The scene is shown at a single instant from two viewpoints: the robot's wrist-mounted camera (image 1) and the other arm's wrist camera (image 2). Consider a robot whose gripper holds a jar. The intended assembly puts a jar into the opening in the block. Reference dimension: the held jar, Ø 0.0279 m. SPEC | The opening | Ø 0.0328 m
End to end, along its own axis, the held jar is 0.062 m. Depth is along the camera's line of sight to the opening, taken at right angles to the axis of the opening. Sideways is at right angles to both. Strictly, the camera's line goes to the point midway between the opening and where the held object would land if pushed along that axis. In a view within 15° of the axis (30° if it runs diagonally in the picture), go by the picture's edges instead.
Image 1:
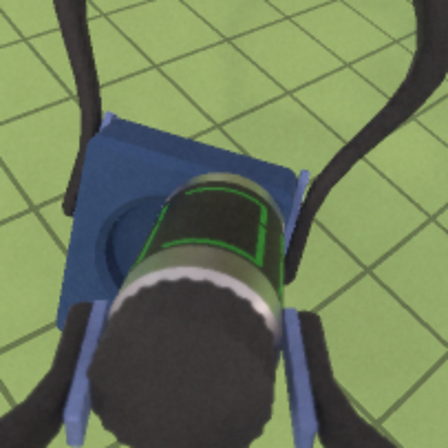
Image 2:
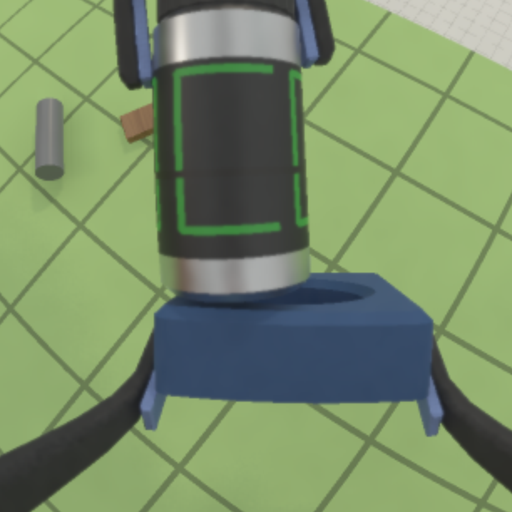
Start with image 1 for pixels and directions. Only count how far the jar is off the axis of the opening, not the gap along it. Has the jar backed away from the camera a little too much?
No
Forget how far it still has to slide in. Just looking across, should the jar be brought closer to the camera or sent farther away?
farther away
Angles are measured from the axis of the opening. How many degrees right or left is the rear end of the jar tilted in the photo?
3° right.
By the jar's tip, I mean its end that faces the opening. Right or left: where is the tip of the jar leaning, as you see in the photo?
left
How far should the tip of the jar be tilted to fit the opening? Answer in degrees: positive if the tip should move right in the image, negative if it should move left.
+3°
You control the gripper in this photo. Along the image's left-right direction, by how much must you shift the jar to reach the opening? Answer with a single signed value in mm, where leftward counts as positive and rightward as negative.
+7.2 mm
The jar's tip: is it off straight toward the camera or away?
Away, by 4°.
